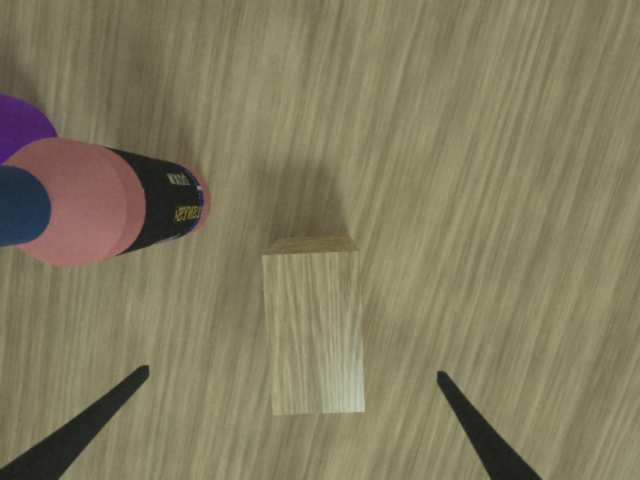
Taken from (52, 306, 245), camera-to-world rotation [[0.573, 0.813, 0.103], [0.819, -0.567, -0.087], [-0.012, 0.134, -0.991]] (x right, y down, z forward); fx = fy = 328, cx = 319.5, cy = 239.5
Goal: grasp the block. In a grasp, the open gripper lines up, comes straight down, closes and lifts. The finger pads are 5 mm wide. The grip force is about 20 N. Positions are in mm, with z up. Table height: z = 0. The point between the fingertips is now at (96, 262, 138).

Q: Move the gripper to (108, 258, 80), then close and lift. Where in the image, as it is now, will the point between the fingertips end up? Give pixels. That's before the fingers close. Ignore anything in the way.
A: (309, 336)

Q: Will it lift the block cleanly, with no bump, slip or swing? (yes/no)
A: no

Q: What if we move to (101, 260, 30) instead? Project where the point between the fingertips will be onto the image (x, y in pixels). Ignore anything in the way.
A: (309, 294)
